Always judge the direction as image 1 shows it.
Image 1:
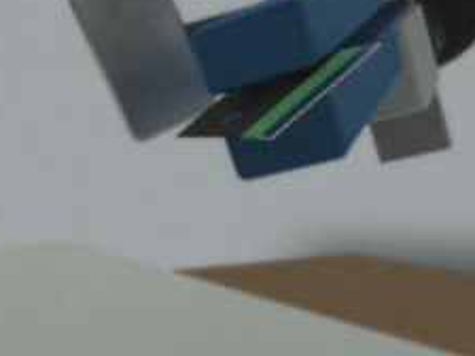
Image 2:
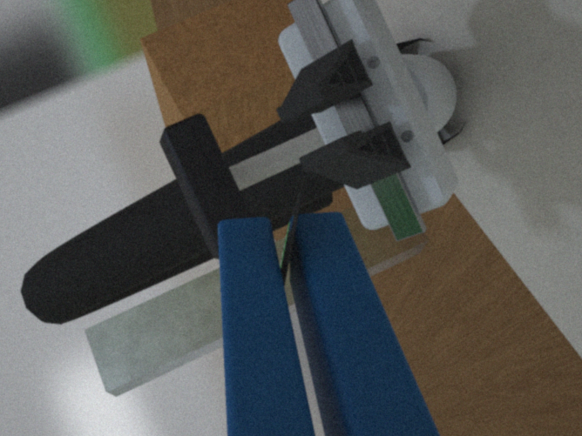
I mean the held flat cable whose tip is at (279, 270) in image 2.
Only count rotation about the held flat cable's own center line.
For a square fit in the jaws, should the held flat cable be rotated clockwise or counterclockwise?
Clockwise
